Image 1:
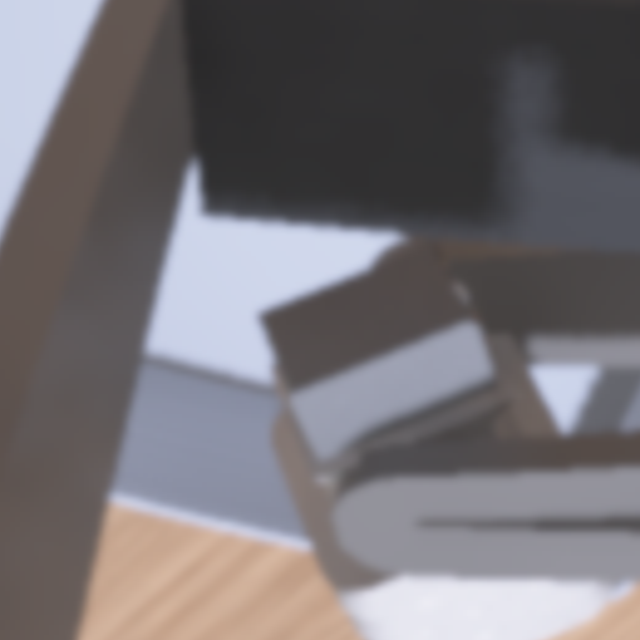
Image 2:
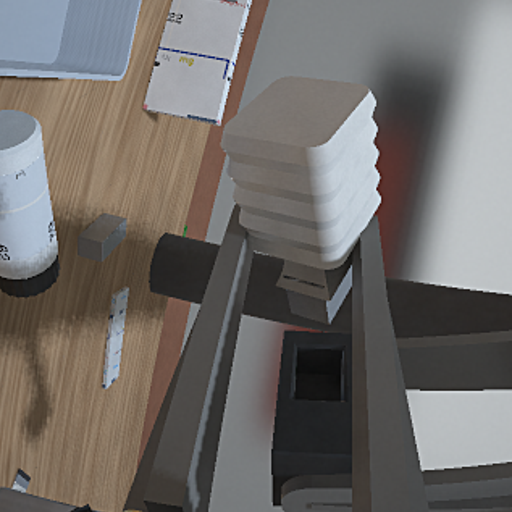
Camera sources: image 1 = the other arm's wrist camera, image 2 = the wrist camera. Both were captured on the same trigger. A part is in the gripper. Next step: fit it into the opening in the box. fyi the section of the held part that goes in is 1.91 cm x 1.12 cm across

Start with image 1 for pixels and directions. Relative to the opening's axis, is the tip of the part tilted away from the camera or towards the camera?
towards
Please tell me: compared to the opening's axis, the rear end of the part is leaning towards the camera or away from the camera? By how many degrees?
away, 7.8°
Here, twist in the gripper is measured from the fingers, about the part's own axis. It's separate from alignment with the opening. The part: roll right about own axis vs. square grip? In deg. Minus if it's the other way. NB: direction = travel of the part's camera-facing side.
23.0
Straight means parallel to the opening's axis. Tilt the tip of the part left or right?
Right
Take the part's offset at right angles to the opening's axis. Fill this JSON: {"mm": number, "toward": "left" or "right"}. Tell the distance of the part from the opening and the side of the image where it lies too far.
{"mm": 6.7, "toward": "left"}
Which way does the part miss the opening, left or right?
left
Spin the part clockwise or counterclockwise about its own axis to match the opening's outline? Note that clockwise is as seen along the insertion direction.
counterclockwise
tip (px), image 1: [362, 316]
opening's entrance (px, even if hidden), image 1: [436, 145]
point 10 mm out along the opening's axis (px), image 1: [435, 226]
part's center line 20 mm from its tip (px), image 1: [407, 422]
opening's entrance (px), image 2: [319, 371]
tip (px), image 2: [325, 295]
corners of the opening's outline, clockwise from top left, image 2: [297, 345], [343, 347], [344, 399], [293, 396]
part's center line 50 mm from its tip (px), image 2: [303, 139]
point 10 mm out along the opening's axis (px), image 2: [321, 345]
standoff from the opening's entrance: 22.5 mm
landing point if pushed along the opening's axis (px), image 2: [321, 355]
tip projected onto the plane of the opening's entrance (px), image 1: [359, 141]
